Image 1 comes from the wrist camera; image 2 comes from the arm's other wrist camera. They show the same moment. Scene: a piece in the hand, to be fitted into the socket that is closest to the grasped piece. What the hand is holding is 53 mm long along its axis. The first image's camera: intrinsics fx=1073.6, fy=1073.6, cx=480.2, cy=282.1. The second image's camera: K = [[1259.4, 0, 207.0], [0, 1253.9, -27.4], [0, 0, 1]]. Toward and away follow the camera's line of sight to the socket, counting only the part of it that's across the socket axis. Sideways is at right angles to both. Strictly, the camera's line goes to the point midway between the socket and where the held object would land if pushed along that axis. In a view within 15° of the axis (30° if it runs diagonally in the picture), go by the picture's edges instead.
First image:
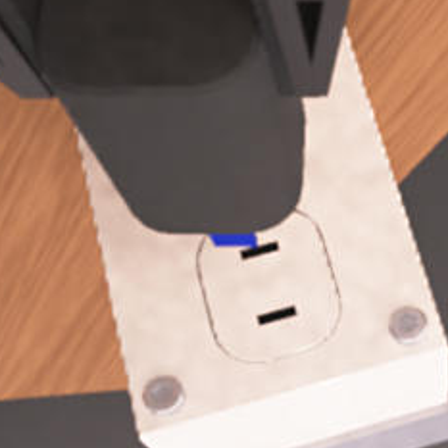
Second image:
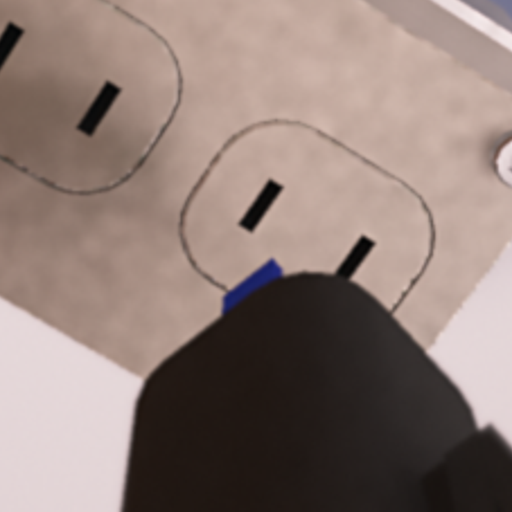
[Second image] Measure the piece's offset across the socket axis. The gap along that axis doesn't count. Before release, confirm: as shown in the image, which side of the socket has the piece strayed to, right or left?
Left
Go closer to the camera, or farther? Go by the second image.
Farther.
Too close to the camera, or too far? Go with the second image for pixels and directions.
Too close.
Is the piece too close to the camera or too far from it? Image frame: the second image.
Too close
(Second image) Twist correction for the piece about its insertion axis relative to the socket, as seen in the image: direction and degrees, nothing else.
counterclockwise 16.4°
